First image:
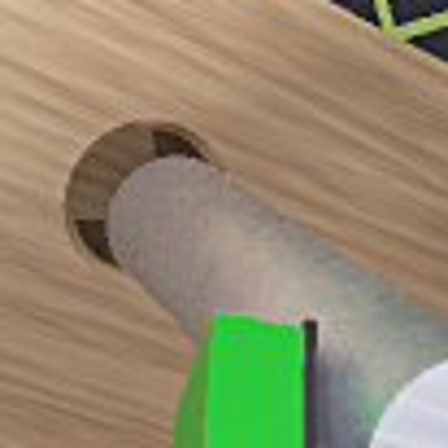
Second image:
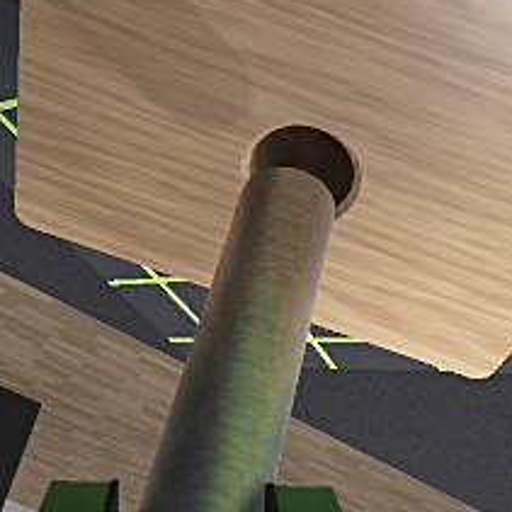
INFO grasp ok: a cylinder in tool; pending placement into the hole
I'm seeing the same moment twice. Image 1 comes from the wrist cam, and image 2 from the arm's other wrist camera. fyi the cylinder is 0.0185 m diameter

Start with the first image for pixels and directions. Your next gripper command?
It's lined up and straight, so slide it straight in.
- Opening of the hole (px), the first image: (149, 204)
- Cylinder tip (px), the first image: (174, 223)
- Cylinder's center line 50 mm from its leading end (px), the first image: (306, 330)
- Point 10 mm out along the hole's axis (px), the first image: (169, 220)
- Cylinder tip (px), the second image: (286, 208)
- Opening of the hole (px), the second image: (299, 177)
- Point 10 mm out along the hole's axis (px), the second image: (290, 210)
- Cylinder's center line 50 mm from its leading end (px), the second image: (230, 413)
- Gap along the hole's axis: 10.0 mm
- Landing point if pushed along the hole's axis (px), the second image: (295, 176)
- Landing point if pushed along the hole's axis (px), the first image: (154, 206)
